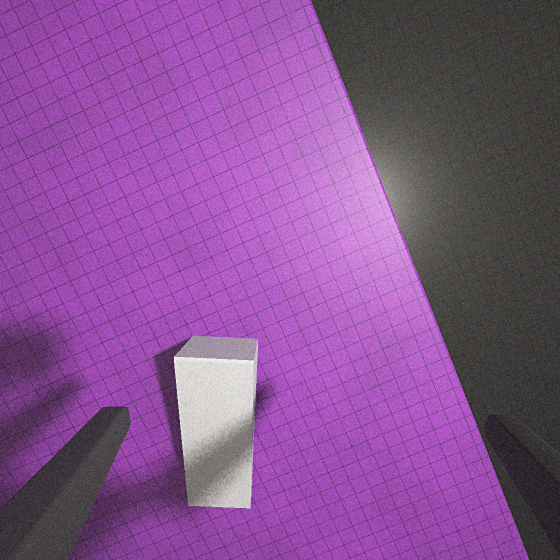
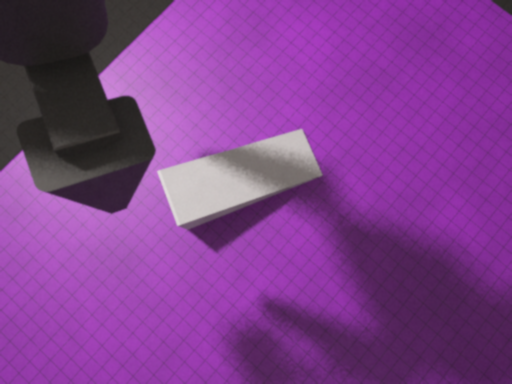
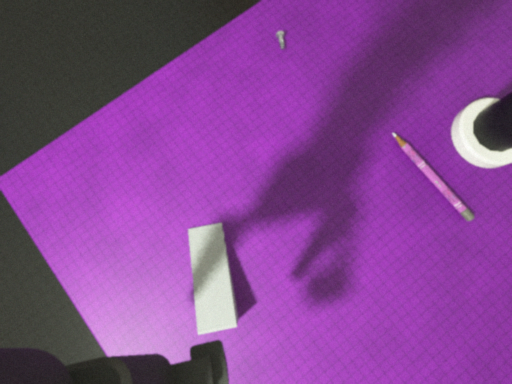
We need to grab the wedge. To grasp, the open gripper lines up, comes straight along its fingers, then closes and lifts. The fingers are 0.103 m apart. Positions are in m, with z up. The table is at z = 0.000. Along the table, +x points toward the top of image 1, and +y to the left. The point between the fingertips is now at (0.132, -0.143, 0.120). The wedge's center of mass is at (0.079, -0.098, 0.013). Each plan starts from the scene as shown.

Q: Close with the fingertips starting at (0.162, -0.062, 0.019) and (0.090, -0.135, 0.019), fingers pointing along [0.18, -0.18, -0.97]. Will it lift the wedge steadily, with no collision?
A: No.

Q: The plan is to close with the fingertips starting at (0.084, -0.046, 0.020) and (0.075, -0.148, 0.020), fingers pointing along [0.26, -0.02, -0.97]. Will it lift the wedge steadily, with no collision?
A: Yes.
